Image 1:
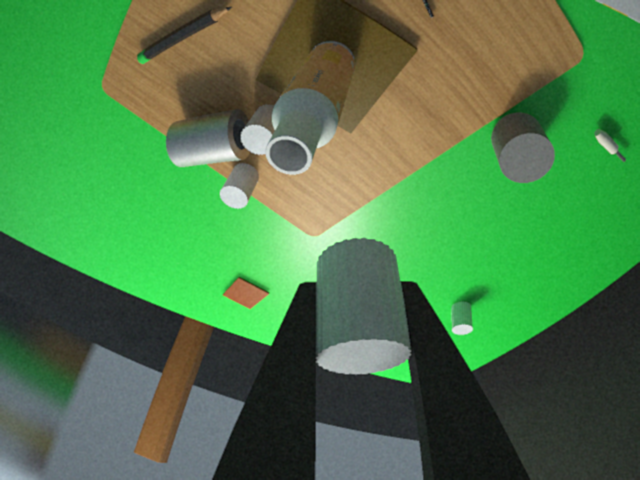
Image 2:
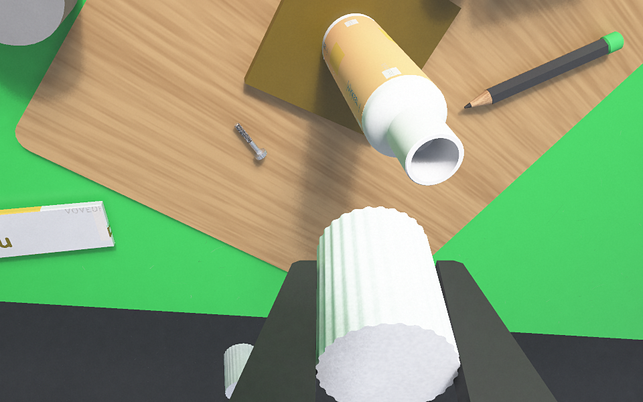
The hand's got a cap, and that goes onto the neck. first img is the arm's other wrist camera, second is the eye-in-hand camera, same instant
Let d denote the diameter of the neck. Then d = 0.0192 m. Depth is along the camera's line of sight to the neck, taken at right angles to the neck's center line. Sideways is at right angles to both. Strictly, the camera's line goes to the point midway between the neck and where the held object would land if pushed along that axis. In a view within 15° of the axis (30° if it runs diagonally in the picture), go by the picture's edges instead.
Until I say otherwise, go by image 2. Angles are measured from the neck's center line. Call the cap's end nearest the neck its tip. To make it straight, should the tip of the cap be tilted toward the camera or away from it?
The tip should be tilted 5.4° toward the camera.

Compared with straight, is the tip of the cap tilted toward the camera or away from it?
The tip is tilted 5.4° away from the camera.

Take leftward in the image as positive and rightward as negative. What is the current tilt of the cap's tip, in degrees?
-9.1°

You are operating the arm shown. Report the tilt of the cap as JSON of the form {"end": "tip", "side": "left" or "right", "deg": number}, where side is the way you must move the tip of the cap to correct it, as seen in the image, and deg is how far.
{"end": "tip", "side": "left", "deg": 9.1}

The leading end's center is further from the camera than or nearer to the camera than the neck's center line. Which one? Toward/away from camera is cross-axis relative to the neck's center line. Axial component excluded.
Nearer

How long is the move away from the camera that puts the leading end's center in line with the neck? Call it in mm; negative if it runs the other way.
20.9
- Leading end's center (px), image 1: [356, 264]
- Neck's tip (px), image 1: [288, 156]
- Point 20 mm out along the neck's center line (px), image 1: [274, 188]
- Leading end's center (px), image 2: [372, 251]
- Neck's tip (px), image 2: [435, 160]
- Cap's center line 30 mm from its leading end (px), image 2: [386, 365]
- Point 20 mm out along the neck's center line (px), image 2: [461, 197]
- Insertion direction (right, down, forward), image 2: [-0.18, -0.58, 0.80]
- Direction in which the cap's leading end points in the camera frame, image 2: [0.00, -0.58, 0.81]
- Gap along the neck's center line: 43.5 mm
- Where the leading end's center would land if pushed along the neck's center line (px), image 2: [332, 153]
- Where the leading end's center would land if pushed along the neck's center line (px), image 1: [369, 177]

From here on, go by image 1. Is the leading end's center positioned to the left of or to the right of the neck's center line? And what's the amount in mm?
Right, 33.0 mm
